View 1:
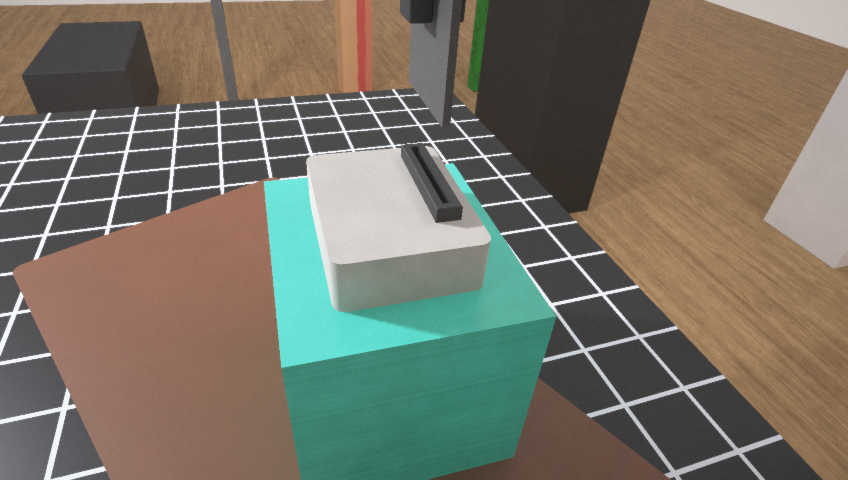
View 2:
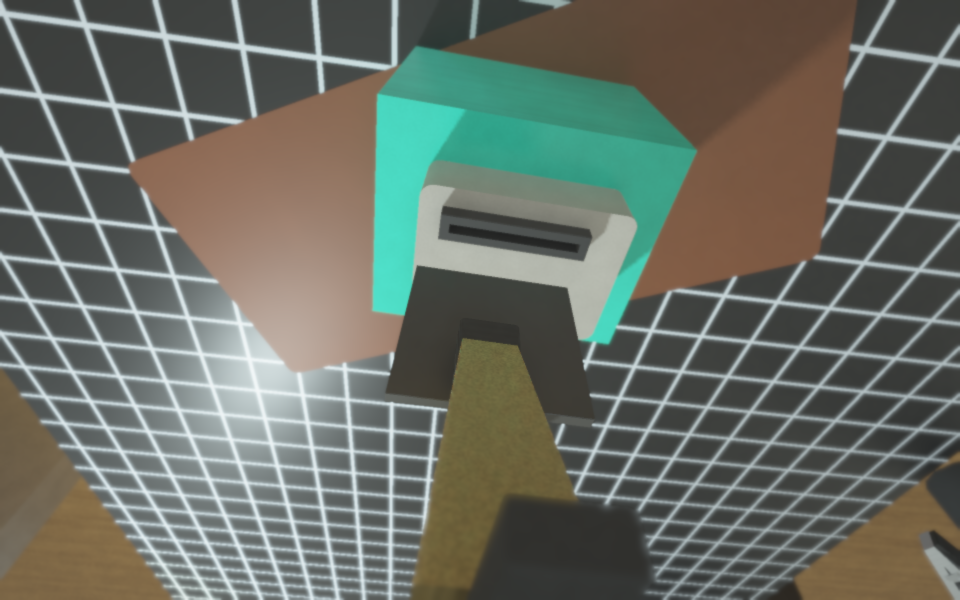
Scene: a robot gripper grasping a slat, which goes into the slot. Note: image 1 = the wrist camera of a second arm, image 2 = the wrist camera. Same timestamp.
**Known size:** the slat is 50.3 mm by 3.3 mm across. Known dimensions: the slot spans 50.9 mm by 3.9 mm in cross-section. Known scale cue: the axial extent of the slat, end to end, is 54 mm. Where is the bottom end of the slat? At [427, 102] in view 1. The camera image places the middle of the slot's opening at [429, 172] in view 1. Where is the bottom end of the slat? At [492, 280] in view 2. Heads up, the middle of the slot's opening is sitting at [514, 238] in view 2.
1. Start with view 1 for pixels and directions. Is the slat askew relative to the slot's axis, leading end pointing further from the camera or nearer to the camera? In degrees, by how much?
0 degrees
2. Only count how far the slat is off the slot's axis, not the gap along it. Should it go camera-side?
Yes.
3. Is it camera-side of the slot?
No.
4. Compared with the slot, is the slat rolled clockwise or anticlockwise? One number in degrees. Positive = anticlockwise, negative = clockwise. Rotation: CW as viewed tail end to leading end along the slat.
0
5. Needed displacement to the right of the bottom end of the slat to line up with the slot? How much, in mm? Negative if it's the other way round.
+2.9
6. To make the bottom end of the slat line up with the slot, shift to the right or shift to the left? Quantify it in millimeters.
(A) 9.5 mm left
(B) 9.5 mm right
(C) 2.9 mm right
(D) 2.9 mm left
C
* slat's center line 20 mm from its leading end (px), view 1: [430, 55]
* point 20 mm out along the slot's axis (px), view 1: [432, 131]
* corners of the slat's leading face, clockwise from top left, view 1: [408, 81], [415, 81], [450, 127], [442, 128]
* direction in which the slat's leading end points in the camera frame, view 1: [-0.06, 0.79, 0.61]
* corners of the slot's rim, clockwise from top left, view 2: [449, 224], [580, 244], [577, 253], [448, 232]
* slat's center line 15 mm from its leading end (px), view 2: [491, 308]
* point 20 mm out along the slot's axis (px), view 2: [516, 267]
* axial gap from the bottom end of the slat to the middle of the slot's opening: 29.3 mm
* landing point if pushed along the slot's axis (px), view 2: [492, 235]
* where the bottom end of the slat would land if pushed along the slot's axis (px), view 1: [423, 163]
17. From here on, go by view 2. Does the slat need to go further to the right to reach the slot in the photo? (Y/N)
Y
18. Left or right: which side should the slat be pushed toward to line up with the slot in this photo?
right
